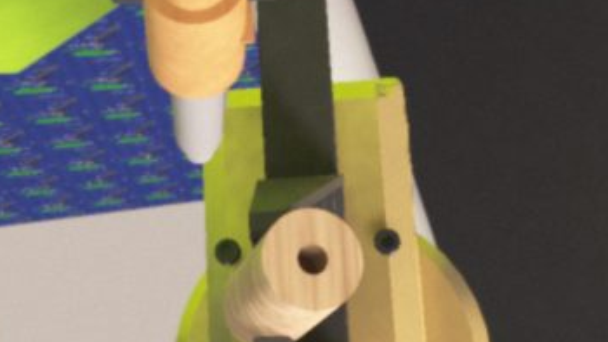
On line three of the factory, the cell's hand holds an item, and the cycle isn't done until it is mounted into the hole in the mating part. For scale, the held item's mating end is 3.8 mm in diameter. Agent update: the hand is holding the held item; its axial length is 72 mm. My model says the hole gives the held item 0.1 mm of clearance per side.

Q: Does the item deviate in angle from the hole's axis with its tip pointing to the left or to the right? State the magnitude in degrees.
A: 9 deg right
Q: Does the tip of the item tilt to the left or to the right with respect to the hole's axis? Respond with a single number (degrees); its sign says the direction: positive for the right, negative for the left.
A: +9
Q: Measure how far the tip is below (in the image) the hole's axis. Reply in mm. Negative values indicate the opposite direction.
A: -13.3
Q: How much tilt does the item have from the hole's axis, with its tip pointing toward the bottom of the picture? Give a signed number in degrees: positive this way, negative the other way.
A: +3
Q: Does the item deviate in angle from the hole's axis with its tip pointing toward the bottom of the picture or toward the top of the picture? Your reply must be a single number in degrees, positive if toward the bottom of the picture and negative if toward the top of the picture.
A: +3
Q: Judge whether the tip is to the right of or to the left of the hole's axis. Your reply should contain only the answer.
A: left
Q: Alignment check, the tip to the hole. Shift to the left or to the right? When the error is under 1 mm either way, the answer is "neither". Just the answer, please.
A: right
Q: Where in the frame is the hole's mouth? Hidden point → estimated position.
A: (312,259)
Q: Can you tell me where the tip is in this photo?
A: (199,149)
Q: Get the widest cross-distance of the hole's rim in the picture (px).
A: 32
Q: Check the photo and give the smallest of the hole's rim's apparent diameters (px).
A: 30
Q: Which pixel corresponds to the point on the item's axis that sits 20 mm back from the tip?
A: (197,94)
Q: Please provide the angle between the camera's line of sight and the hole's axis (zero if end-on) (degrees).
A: 17
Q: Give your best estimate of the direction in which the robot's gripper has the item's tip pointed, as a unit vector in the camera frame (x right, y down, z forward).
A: [0.01, 0.46, 0.89]
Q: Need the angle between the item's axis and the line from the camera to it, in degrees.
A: 19
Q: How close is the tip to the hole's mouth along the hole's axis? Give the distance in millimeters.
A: 2.3 mm
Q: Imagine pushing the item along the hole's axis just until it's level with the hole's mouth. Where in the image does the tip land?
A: (196,154)
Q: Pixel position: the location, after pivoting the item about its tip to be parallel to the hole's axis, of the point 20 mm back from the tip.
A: (224,103)
